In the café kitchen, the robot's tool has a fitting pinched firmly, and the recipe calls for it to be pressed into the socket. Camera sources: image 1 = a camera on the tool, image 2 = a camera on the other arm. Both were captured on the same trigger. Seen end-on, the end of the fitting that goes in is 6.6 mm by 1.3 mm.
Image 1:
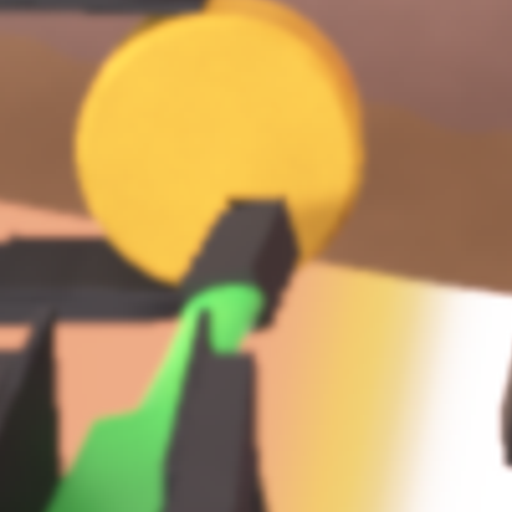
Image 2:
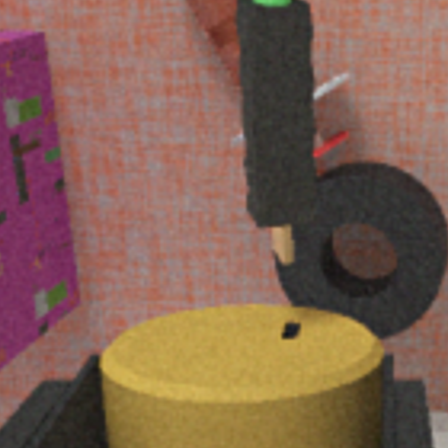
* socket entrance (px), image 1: (255, 205)
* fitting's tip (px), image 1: (266, 220)
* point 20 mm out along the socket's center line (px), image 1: (247, 256)
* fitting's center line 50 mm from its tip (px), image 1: (188, 382)
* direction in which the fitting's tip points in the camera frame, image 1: [0.10, -0.35, 0.93]
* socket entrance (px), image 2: (291, 330)
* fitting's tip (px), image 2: (283, 256)
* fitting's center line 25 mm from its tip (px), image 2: (274, 46)
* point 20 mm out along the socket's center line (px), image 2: (286, 169)
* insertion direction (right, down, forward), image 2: [0.00, 0.93, 0.37]
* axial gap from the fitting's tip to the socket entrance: 9.1 mm
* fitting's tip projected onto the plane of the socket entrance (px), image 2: (285, 326)
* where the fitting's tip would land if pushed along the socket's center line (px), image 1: (269, 198)
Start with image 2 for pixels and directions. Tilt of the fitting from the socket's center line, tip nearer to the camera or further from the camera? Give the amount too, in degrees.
further, 5.4°
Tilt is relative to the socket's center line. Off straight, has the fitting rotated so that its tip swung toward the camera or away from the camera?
Away from the camera
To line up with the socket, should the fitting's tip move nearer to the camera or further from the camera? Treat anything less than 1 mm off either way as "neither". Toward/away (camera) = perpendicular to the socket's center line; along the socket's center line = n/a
nearer
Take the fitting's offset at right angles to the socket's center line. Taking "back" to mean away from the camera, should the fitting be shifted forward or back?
forward
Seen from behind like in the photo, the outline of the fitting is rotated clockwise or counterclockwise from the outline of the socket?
counterclockwise
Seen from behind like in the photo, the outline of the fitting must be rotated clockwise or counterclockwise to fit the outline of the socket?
clockwise
